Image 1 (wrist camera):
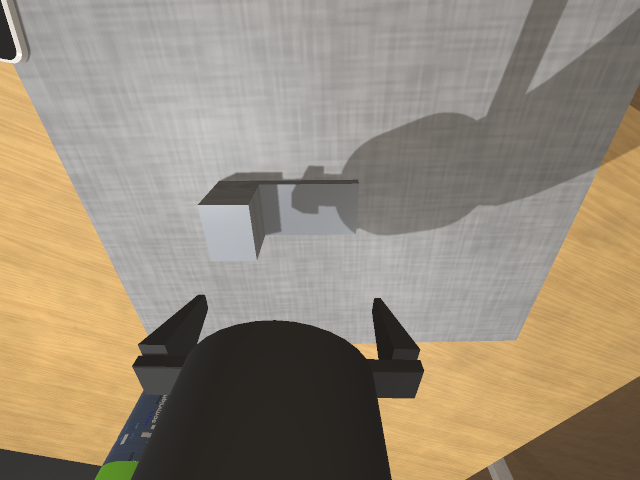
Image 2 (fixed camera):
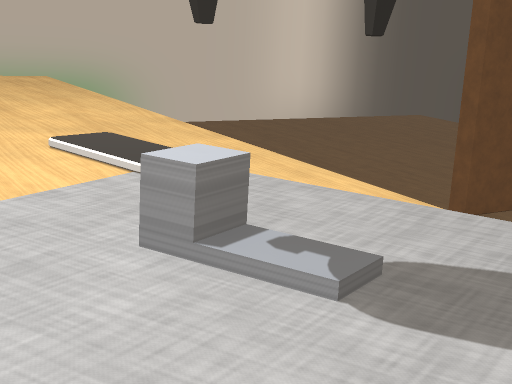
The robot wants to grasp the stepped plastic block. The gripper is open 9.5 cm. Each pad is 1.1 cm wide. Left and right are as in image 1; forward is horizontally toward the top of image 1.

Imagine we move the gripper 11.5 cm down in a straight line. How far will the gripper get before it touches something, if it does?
About 7.0 cm
